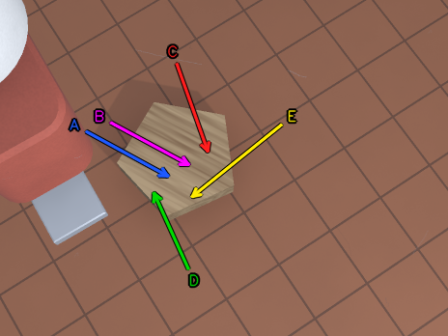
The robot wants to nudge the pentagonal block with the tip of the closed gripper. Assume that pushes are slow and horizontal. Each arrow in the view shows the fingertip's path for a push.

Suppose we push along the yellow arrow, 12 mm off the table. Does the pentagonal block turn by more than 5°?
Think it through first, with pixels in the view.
The push goes from [281, 124] to [192, 196].
In the view, it goes mostly left.
The center of mass is at [179, 159].
The push's line passes below the center of mass.
Pushing left, below the center of mass, turns it clockwise.
Answer: Yes
